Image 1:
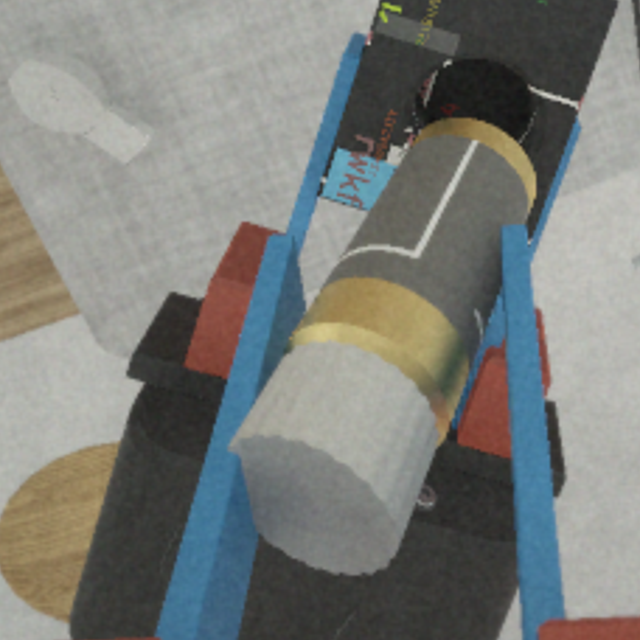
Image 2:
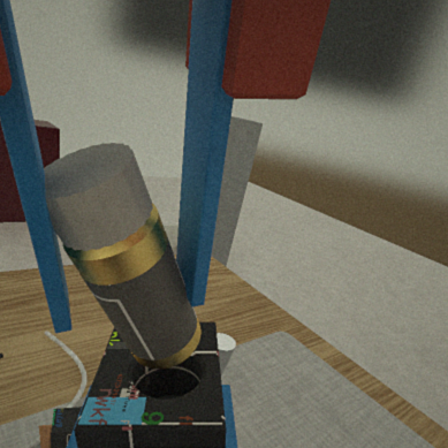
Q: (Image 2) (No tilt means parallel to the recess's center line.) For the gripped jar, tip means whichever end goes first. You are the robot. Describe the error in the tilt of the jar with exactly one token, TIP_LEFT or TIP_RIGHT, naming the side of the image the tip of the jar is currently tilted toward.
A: TIP_RIGHT

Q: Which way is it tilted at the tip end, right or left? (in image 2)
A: right

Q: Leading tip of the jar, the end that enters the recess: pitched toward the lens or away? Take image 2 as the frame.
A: Away

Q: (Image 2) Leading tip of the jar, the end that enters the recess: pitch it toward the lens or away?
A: Toward the lens

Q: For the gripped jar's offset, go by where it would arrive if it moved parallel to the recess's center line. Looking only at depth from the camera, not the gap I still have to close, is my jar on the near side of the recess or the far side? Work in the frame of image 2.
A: It's on the near side.

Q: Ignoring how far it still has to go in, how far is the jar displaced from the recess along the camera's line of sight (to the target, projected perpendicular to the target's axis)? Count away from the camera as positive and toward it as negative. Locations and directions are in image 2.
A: -2 mm
